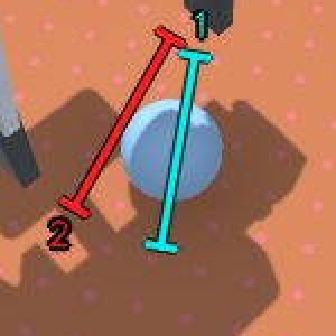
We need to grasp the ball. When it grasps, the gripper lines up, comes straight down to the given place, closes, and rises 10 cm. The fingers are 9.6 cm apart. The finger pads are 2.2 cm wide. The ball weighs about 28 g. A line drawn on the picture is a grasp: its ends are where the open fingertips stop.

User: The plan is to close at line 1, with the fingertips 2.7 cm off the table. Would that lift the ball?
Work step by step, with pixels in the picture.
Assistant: Open fingertips: [160, 246] and [195, 55]
Way in: clear.
The fingers overlap it by 1.8 cm from their tips.
Width at the pads: 4.3 cm
Once gripped, the pads press on it about 10° from head-on.
Weight: about 28 g
Center of mass: [171, 149], 0.3 cm horizontally from the middle of where it's gripped
The pads can hold that.
Answer: Yes.
